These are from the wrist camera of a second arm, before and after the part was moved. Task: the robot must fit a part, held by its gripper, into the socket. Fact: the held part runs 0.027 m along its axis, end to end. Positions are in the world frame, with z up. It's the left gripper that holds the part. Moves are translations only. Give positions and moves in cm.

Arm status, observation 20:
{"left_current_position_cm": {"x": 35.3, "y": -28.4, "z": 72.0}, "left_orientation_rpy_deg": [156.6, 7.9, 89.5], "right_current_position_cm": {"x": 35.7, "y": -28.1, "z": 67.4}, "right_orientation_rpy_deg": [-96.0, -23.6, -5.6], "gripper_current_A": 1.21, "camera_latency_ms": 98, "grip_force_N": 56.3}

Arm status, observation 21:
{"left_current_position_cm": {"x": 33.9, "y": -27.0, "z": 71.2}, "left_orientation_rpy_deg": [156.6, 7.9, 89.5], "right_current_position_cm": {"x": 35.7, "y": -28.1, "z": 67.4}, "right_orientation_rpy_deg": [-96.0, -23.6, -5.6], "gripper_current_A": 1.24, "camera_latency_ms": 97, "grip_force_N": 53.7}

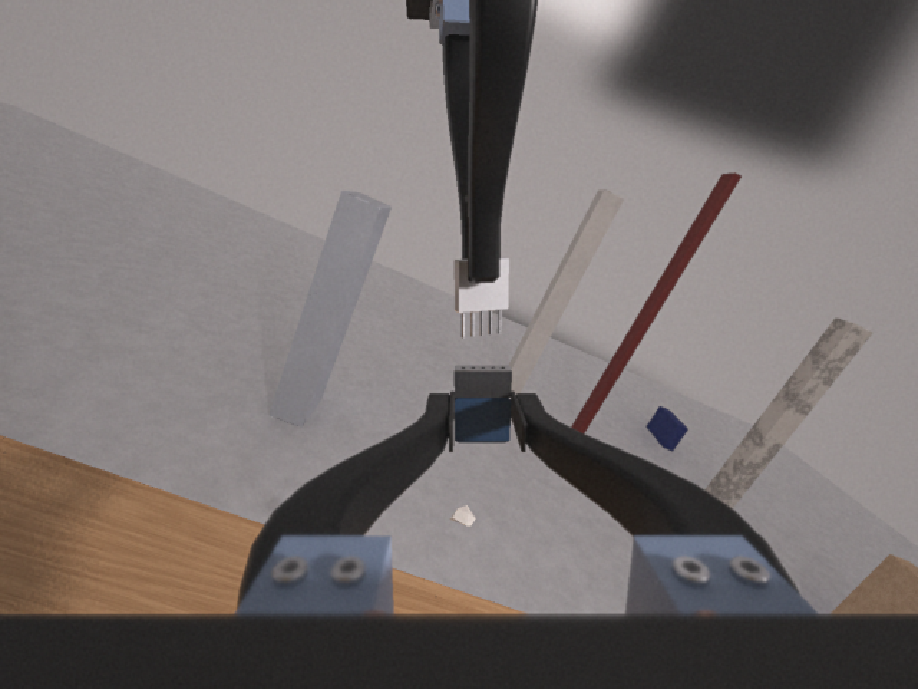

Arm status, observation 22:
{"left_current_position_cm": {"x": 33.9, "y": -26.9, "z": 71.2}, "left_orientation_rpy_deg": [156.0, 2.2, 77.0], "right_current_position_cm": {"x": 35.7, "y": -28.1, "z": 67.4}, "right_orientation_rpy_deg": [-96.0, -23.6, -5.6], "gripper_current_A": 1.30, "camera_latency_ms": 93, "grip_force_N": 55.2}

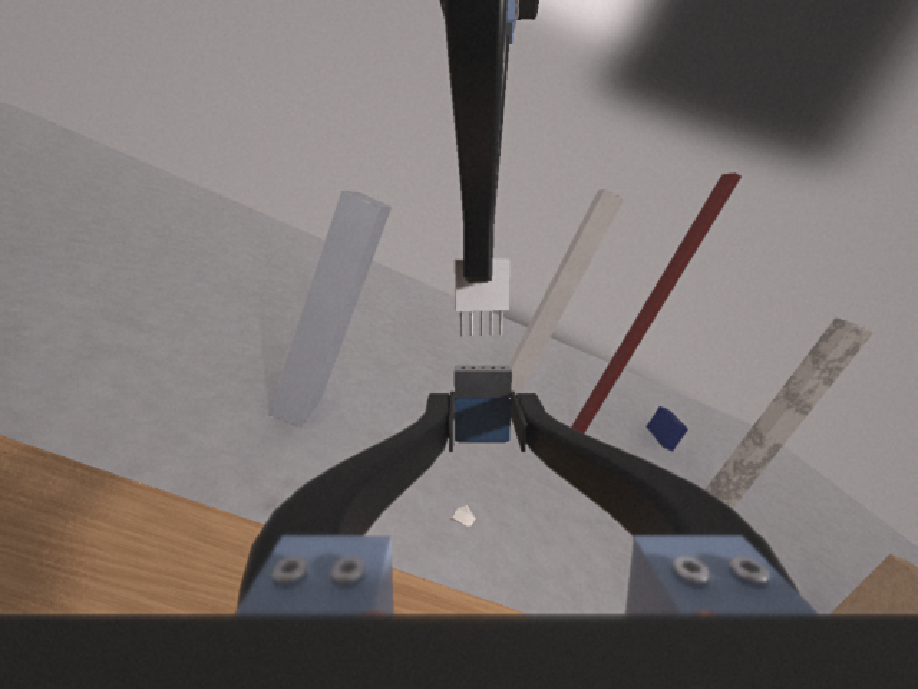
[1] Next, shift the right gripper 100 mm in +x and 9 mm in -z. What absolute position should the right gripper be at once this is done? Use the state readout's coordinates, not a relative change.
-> {"x": 45.7, "y": -28.1, "z": 66.5}

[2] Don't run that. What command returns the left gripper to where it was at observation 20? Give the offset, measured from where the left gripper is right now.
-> {"x": 1.4, "y": -1.5, "z": 0.8}
